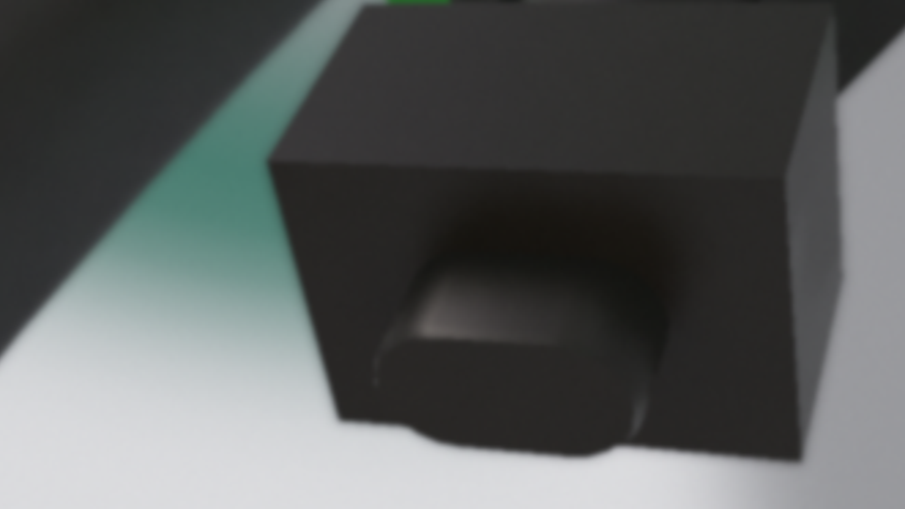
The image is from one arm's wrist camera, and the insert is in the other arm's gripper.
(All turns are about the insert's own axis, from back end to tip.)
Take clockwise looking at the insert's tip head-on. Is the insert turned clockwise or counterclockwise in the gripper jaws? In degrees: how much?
Clockwise, 9°
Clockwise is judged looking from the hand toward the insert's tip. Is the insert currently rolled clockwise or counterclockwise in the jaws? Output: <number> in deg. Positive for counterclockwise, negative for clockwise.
9
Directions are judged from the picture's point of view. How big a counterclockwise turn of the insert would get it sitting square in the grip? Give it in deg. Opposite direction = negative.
9
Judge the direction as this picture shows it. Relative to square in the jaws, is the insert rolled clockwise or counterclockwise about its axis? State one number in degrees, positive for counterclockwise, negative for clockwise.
-9
